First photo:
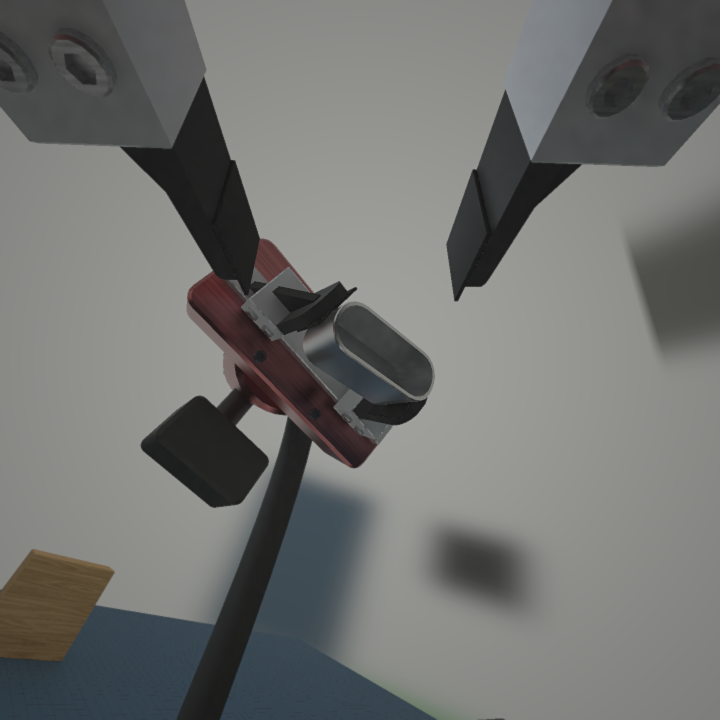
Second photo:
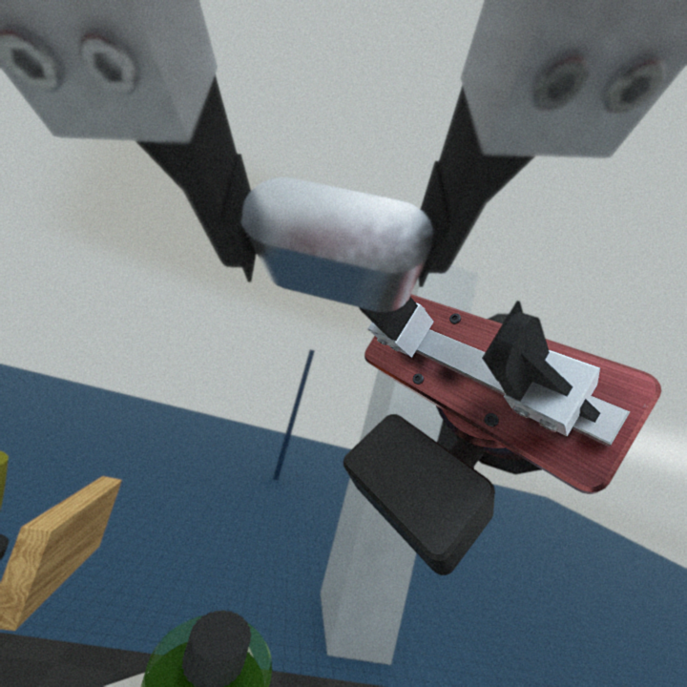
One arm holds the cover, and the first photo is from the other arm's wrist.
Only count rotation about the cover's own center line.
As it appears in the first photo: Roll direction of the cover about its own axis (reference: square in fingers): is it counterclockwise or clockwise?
Counterclockwise
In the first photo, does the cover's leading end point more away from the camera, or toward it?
Toward
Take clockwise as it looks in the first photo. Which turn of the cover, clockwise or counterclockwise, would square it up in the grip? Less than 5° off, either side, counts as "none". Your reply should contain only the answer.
Clockwise
